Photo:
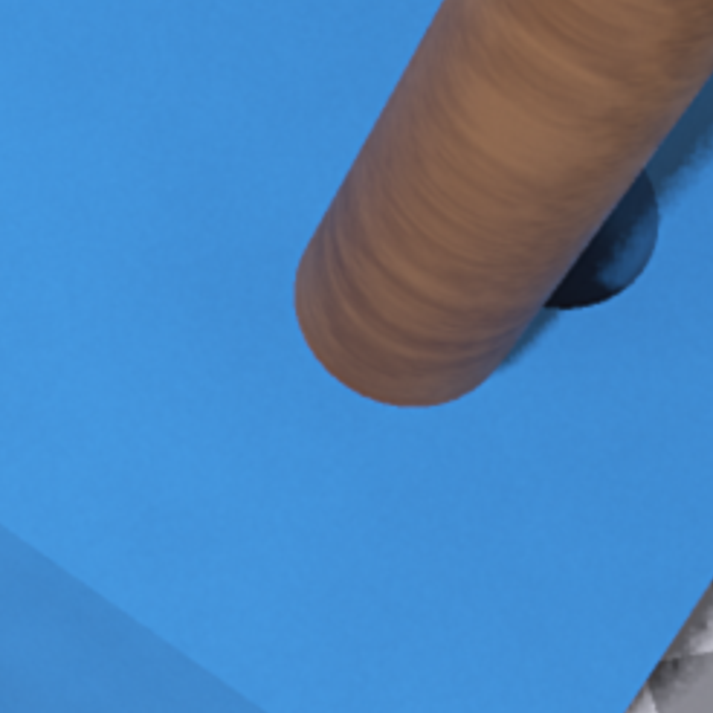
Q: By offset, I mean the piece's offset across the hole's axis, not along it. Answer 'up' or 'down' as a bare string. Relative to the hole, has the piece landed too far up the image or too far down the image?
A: down

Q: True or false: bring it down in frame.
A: False

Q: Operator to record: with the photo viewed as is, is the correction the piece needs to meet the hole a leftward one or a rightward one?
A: Rightward

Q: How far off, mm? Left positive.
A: 16.9 mm

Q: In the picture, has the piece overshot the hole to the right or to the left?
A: It has overshot to the left.
